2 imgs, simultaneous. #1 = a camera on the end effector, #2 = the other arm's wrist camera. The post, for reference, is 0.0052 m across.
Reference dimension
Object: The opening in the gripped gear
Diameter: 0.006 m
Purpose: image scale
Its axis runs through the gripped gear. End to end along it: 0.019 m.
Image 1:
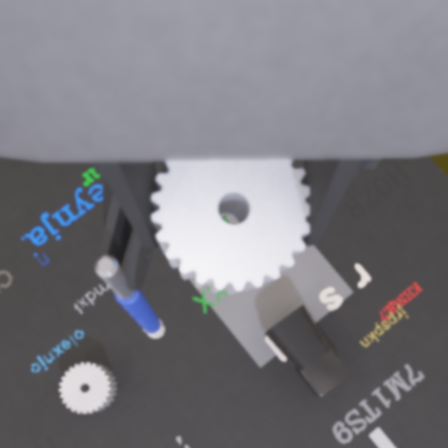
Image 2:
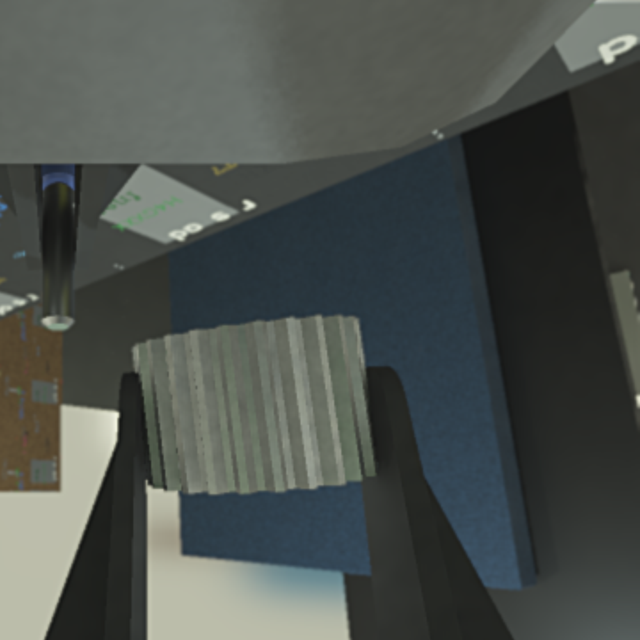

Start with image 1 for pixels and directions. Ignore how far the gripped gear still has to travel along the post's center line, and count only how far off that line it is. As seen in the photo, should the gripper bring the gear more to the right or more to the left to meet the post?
It should bring it more to the left.
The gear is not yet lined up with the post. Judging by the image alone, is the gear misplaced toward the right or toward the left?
Toward the right
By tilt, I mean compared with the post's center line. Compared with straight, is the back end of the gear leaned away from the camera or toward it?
Toward the camera
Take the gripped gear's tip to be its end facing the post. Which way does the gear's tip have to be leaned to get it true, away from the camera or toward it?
Toward
